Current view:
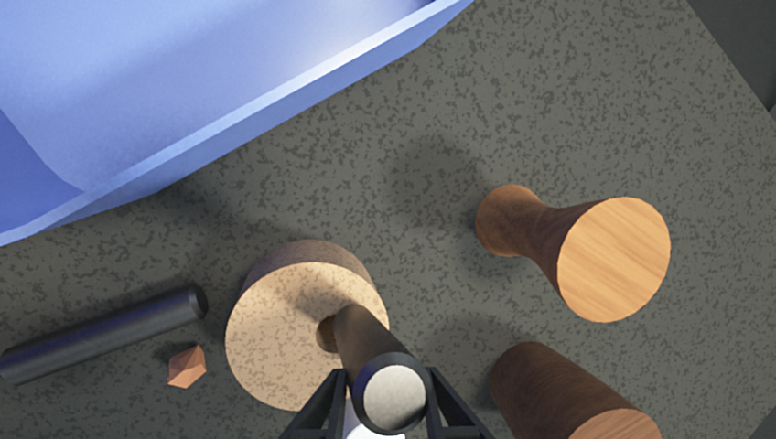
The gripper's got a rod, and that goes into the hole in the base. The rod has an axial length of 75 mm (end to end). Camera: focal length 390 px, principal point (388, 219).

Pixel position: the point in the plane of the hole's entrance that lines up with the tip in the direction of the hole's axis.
(352, 319)

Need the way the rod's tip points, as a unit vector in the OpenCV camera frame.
[-0.19, 0.08, 0.98]

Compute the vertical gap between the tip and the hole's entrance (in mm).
4.5 mm

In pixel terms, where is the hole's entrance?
(337, 335)

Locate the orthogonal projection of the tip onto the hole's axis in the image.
(338, 341)

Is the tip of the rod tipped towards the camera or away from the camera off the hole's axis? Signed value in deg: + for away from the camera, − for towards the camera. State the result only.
16

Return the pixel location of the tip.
(353, 324)

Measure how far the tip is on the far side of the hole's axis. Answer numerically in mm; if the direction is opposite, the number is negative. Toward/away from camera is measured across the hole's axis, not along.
-5.2

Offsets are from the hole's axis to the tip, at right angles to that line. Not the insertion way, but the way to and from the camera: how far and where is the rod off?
5.2 mm too close to the camera

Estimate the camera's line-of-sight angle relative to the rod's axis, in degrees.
12 degrees

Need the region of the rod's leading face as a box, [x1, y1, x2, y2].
[337, 308, 368, 340]

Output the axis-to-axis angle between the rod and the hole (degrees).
16 degrees
